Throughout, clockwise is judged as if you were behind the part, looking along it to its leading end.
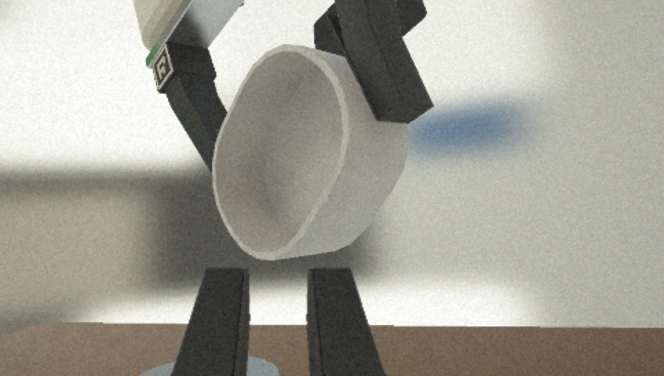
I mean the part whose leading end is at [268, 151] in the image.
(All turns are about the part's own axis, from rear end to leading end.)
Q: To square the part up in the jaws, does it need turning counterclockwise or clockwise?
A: Counterclockwise
